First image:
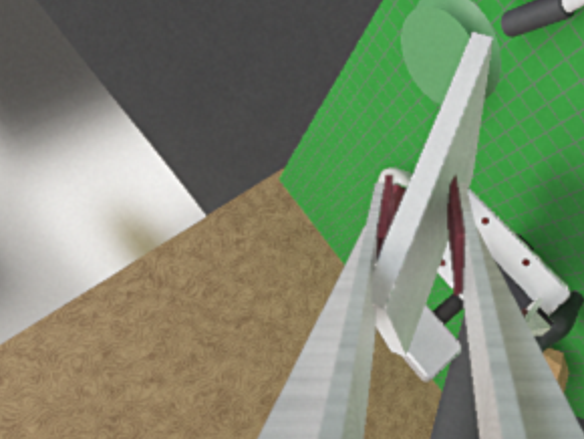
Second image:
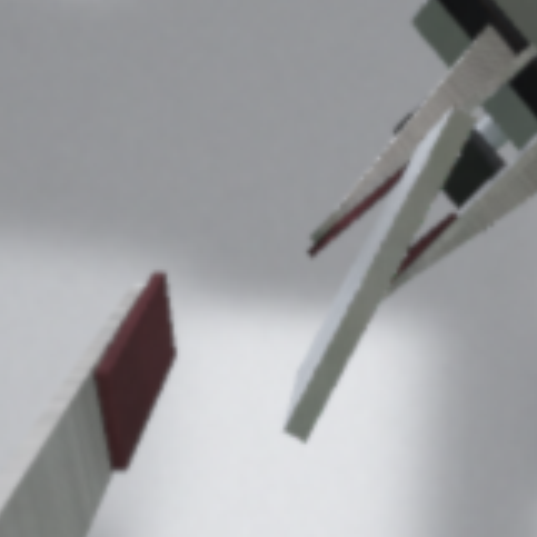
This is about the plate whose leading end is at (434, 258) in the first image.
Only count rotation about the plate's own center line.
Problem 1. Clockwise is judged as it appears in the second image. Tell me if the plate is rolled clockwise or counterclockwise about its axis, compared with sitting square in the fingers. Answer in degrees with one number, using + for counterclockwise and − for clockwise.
21
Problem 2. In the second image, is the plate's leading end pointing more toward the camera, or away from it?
Toward
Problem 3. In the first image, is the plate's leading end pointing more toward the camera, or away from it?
Away
